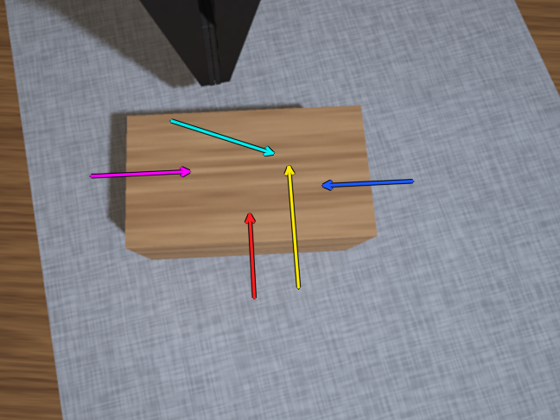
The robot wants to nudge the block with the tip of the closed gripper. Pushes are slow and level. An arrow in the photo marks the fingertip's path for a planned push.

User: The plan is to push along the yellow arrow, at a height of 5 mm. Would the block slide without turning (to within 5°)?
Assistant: No
